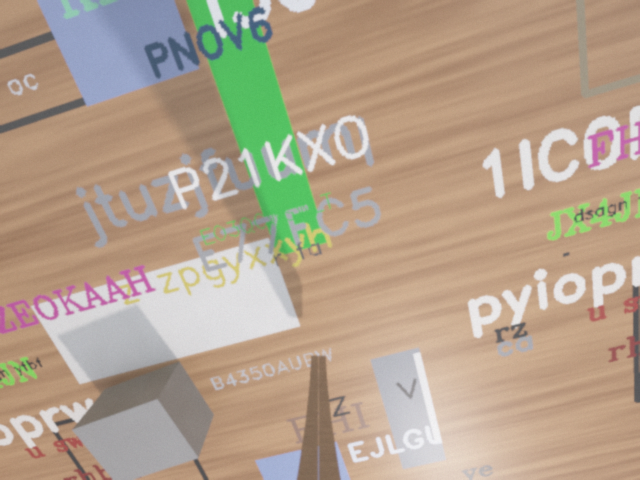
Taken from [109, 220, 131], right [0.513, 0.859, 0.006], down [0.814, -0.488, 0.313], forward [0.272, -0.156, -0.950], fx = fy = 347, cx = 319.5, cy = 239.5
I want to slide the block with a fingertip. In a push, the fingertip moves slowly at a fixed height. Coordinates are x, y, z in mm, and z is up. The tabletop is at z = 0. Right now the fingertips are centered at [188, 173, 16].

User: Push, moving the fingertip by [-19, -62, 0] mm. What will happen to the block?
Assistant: It slides, and turns counterclockwise by about 5° (seen from above).

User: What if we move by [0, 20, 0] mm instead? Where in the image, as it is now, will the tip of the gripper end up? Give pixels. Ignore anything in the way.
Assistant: [363, 347]

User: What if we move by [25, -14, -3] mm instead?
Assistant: [320, 421]

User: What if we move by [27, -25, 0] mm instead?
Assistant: [300, 440]

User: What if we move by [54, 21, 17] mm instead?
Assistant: [438, 476]
